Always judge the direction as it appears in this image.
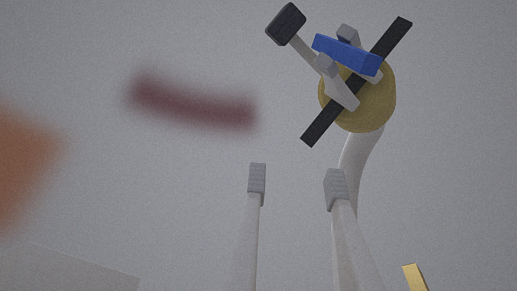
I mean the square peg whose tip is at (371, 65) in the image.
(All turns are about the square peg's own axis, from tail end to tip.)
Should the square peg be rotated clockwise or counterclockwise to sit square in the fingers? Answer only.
Clockwise

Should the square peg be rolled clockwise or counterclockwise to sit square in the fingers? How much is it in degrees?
Clockwise, 24°
